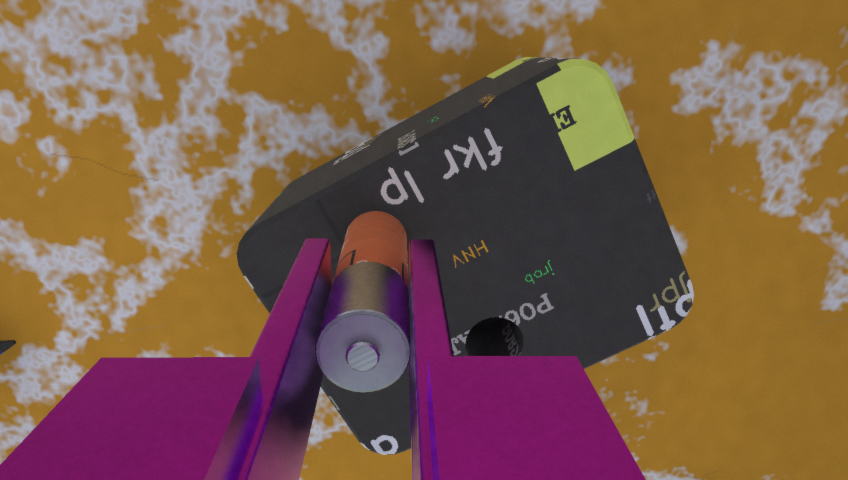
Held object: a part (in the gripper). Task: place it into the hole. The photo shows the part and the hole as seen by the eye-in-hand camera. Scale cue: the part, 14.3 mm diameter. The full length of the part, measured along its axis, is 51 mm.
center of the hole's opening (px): (494, 343)
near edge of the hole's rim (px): (491, 317)
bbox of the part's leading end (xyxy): [345, 210, 406, 267]
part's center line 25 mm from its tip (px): (371, 283)
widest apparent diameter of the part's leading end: 61 px
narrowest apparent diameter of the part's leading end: 57 px
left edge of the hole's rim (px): (465, 347)
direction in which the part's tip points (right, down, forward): [-0.05, -0.34, 0.94]
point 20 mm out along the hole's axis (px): (508, 388)
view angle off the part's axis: 19.9 deg
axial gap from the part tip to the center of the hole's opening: 1 mm
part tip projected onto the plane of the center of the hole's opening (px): (376, 238)
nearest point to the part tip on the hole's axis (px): (495, 345)
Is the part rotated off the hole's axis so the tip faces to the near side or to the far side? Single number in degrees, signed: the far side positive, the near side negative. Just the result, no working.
-1.1
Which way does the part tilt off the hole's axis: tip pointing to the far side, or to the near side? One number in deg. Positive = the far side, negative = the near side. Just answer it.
-1.1
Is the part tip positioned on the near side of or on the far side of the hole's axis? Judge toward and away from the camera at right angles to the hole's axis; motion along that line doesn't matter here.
near side
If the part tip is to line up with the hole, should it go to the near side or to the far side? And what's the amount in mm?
32 mm to the far side
